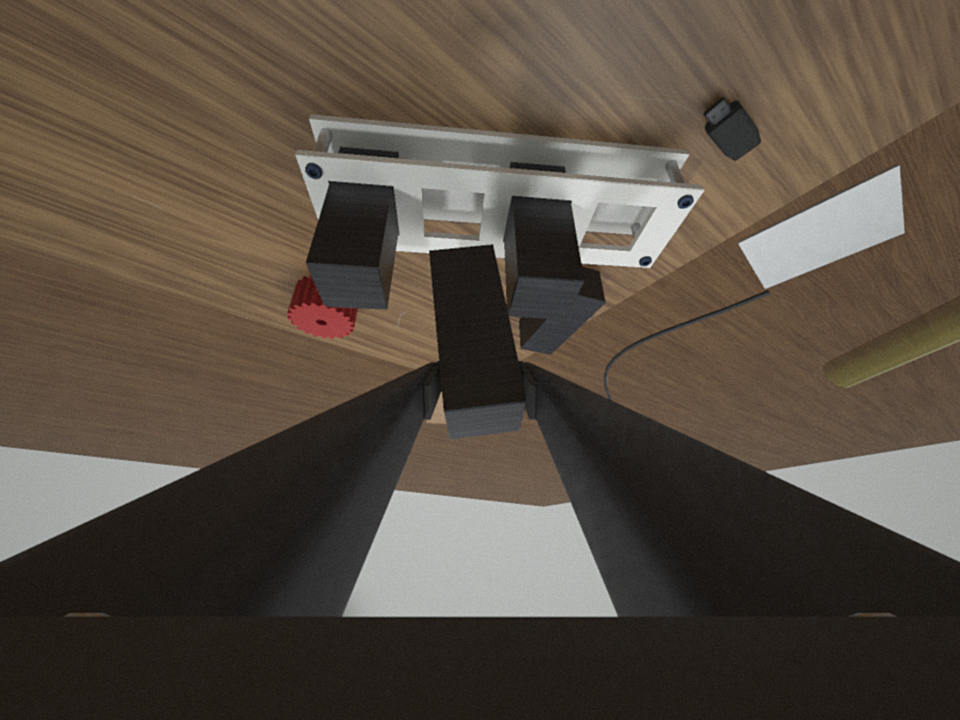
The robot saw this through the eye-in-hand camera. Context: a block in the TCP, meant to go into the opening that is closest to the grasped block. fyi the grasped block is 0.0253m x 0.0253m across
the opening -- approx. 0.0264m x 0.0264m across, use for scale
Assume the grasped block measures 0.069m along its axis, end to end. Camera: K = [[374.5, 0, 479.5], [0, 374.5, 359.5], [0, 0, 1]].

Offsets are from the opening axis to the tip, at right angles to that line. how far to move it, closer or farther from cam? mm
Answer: closer, 3.1 mm
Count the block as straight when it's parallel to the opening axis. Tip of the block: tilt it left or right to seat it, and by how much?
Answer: Right by 7°
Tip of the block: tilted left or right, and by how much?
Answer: Left by 7°
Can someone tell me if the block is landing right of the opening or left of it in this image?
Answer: It's landing right of it.
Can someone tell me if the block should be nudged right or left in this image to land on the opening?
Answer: It should be nudged left.
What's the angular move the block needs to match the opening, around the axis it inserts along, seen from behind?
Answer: 5 degrees clockwise
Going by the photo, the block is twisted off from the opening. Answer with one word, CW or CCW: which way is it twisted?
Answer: CCW
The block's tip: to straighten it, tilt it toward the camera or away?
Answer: Toward, by 2°.
